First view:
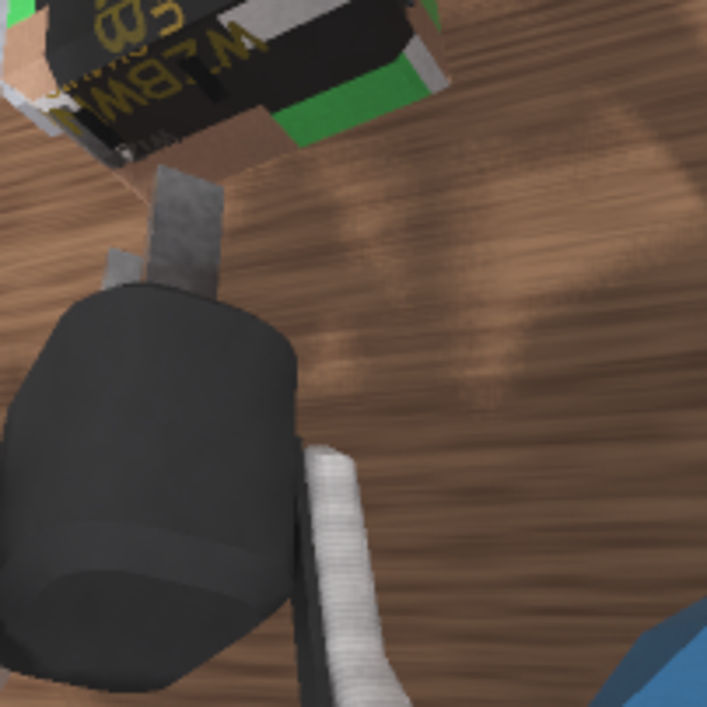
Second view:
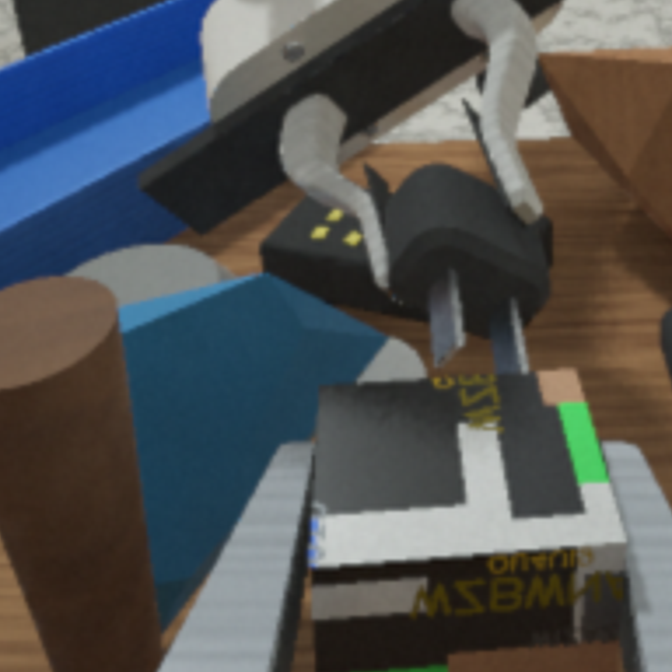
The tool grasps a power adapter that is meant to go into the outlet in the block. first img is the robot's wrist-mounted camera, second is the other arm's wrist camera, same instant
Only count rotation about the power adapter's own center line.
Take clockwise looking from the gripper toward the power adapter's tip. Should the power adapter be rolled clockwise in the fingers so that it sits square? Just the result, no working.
no
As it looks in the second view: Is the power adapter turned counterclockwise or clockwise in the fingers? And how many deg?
23° counterclockwise
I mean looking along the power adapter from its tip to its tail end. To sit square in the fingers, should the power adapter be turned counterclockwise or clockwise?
clockwise
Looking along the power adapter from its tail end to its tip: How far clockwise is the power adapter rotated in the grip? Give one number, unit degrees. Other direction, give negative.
23
